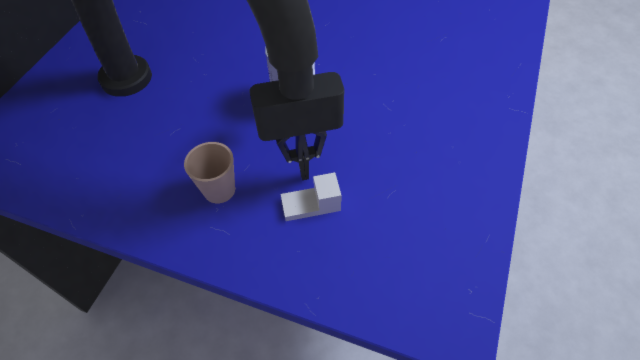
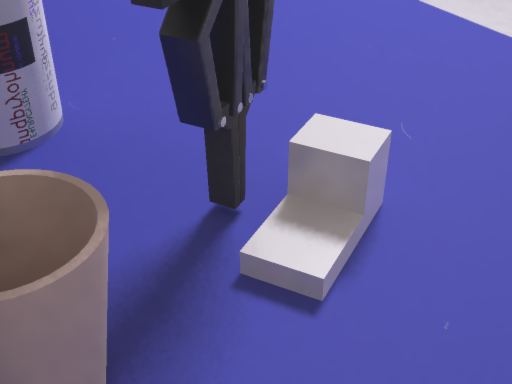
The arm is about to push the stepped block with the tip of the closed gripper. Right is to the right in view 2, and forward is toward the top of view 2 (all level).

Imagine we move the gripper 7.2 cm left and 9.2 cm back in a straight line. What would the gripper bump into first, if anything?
The cup
